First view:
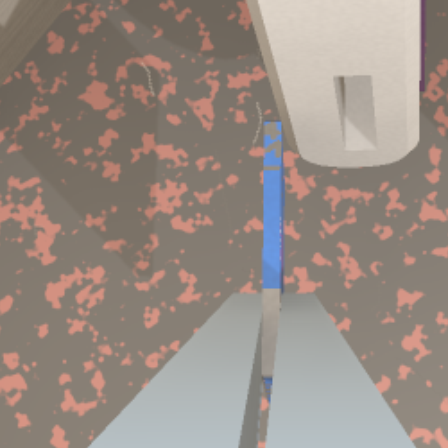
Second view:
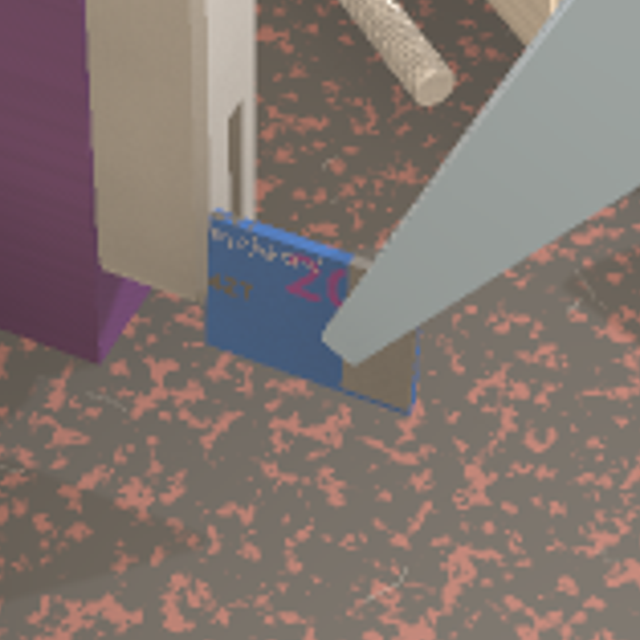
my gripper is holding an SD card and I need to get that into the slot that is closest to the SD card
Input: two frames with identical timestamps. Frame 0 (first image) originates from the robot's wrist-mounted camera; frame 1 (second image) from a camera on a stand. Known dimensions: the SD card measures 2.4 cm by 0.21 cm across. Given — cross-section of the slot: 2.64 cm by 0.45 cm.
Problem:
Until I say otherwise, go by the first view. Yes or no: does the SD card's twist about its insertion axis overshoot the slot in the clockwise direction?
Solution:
Yes

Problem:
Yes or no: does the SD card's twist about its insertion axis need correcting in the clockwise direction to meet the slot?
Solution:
No

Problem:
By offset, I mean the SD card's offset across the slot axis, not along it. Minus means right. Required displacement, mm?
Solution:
-10.6 mm

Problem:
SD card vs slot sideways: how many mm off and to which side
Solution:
10.6 mm, left

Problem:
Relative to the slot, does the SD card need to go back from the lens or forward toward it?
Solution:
Forward toward the lens, 10.2 mm.

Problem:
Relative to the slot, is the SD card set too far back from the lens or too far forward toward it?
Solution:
Too far back from the lens, 10.2 mm.
